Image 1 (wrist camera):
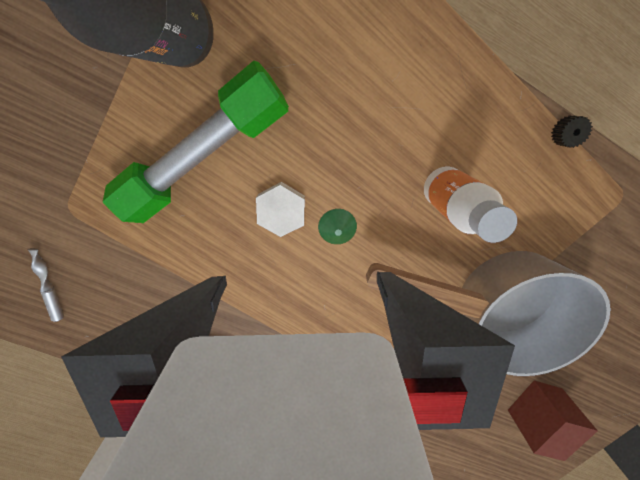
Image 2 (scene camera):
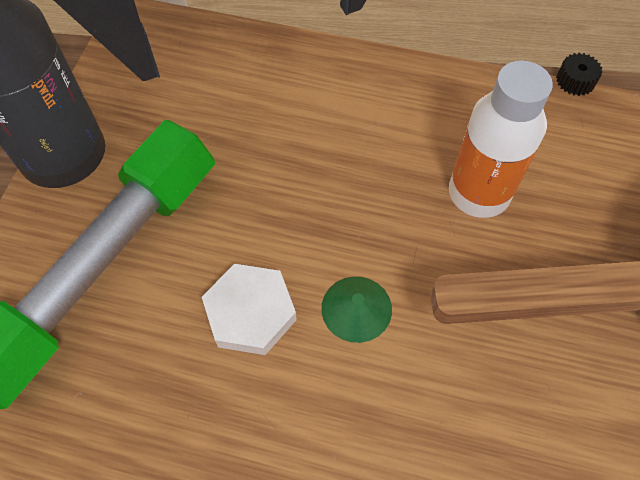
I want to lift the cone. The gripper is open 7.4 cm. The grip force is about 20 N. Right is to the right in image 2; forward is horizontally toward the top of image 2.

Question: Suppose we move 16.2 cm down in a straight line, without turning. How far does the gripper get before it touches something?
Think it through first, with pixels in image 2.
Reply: Path of the gripper's tip: [253, 40] to [278, 239]
Height above the table: 18.7 cm to 2.5 cm
Nothing is in the way.
Answer: All the way
